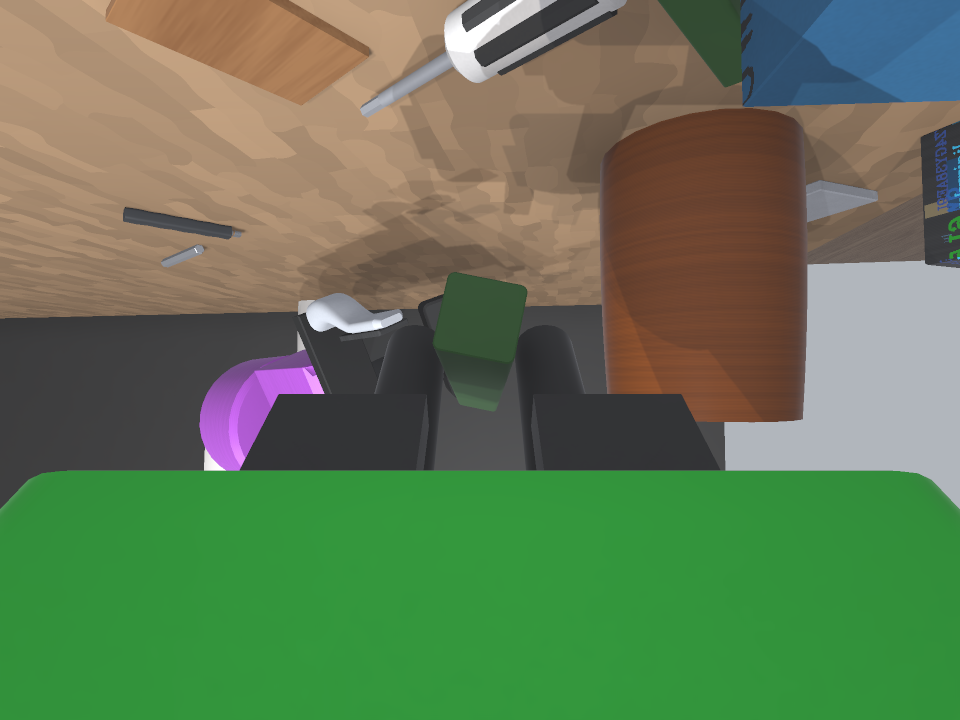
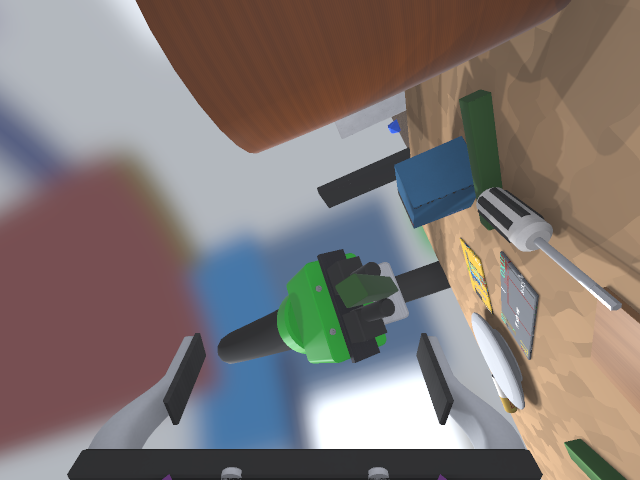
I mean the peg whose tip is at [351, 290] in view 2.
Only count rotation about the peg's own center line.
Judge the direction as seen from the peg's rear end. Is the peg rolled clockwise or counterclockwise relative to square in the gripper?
clockwise
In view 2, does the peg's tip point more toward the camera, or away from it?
toward
